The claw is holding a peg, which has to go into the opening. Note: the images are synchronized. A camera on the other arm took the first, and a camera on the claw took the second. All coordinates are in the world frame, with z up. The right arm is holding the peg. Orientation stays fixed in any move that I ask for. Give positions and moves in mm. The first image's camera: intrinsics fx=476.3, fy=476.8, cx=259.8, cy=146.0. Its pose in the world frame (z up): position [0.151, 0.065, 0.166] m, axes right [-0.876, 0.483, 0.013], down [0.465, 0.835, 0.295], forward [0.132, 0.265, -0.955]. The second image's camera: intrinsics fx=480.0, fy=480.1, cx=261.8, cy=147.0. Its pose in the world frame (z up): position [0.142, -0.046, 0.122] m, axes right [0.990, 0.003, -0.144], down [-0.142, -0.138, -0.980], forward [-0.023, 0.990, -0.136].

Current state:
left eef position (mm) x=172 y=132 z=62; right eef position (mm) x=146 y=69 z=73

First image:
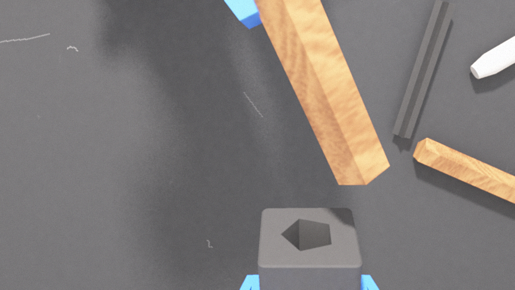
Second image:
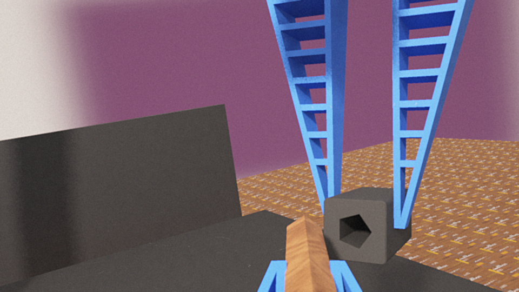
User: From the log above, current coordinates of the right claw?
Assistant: x=146 y=69 z=73

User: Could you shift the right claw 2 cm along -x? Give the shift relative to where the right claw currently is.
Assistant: x=-20 y=0 z=0
